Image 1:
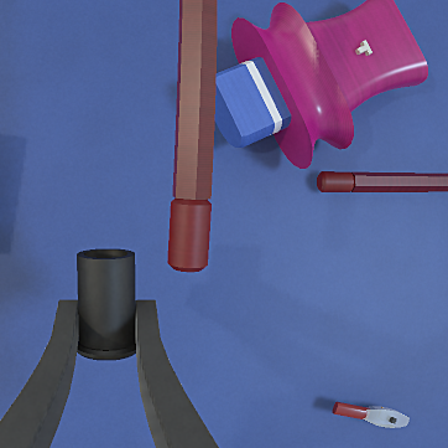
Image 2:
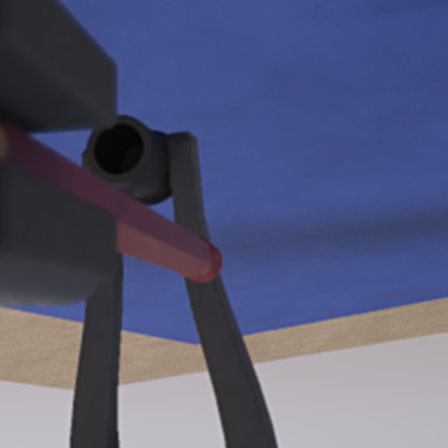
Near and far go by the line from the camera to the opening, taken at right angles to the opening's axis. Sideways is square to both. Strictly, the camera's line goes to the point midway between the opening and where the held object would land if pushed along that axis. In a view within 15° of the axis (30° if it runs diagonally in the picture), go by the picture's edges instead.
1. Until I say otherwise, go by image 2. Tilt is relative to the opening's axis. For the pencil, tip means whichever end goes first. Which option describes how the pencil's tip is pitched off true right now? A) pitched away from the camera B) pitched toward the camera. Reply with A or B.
A

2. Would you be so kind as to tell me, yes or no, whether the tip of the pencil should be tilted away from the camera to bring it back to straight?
No

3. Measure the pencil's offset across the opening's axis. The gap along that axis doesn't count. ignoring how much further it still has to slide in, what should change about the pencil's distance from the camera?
make it farther

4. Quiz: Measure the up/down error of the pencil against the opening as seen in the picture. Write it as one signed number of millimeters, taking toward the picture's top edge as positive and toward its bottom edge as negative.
-11 mm
